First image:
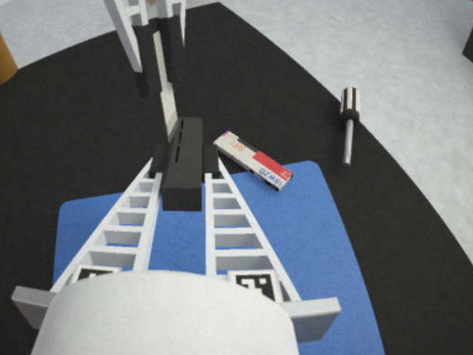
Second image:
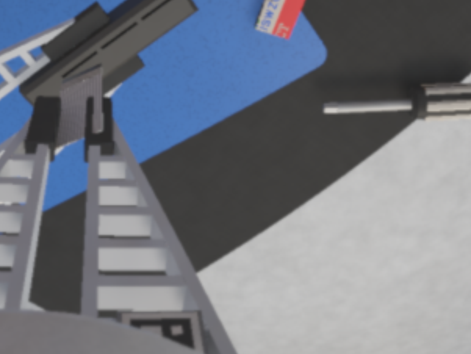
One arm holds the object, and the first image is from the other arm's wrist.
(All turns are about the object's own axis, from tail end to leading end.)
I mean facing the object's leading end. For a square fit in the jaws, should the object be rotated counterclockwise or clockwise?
Counterclockwise
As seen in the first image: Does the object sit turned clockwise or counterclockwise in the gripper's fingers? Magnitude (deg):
Counterclockwise, 27°
